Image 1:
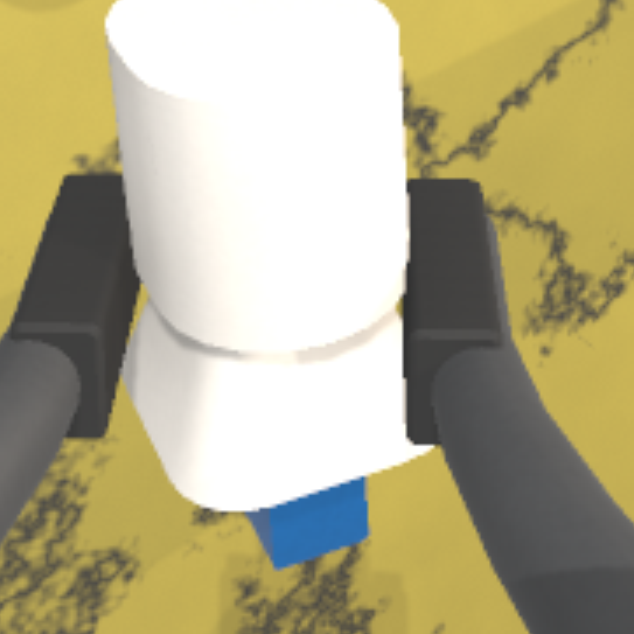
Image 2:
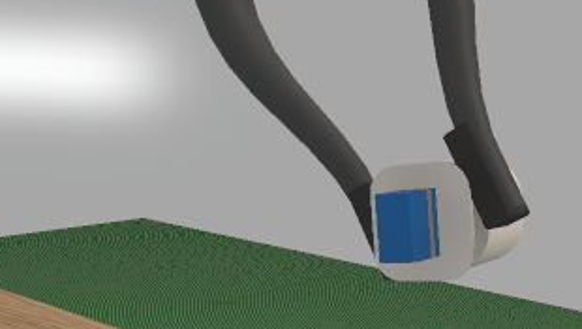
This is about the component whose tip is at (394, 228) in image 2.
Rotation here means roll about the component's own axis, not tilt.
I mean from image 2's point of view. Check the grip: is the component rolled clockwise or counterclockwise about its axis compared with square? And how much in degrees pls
clockwise, 23.3°

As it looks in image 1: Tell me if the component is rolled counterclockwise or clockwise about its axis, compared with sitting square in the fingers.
counterclockwise

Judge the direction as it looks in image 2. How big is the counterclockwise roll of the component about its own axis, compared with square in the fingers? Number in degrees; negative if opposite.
-23.3

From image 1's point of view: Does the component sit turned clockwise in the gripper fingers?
no
